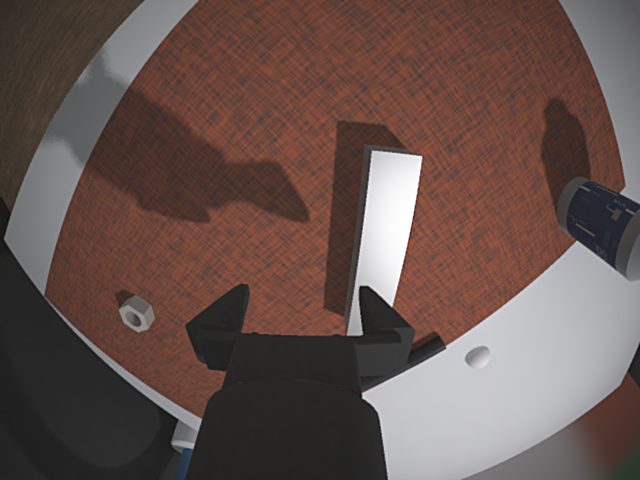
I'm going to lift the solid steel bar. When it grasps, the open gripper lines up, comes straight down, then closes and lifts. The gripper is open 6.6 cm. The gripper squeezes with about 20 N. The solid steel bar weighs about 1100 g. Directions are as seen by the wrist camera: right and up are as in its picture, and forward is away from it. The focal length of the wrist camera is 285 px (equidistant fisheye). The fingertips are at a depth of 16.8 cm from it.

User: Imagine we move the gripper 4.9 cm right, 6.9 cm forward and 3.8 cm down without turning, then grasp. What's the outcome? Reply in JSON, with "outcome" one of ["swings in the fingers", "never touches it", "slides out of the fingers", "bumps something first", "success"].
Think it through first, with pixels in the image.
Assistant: Open fingertips: [327, 320] and [402, 318]
Their height above the table: 1.0 cm
Way in: clear.
The fingers overlap it by 1.9 cm from their tips.
Width at the pads: 3.1 cm
Once gripped, the pads press on it head-on.
Weight: about 1100 g
Center of mass: [376, 253], 6.8 cm horizontally from the middle of where it's gripped
That's more twist than the pads can resist.
Answer: {"outcome": "swings in the fingers"}

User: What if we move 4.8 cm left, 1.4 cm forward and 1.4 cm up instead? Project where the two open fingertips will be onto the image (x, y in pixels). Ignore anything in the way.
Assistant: [188, 262] and [281, 264]

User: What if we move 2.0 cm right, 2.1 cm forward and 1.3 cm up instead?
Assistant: [285, 265] and [383, 266]
